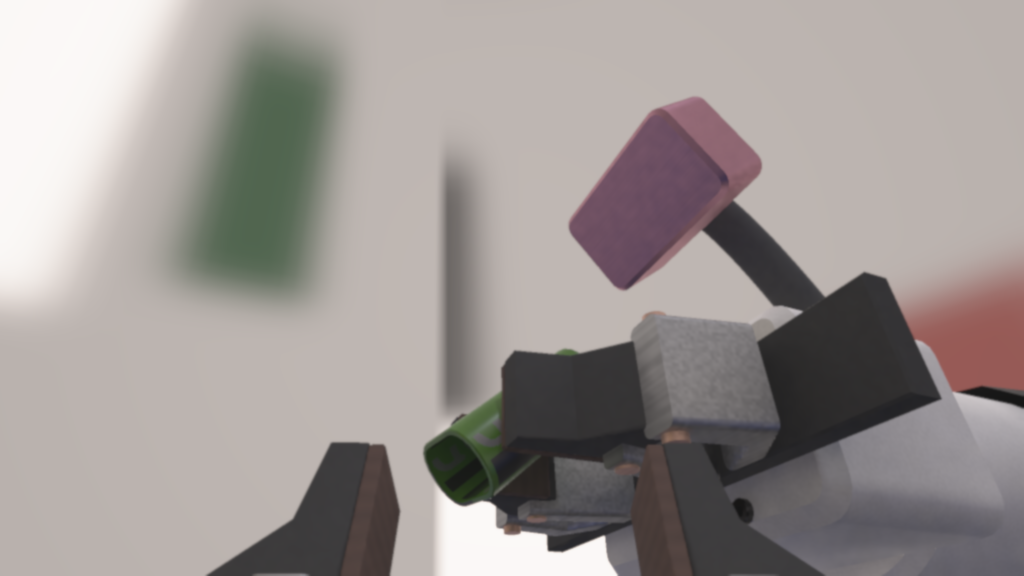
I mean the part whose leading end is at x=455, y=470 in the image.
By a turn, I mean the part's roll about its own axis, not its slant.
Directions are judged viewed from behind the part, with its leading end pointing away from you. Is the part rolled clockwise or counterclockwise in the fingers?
Counterclockwise
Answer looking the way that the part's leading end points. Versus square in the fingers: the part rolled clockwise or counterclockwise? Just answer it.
Counterclockwise
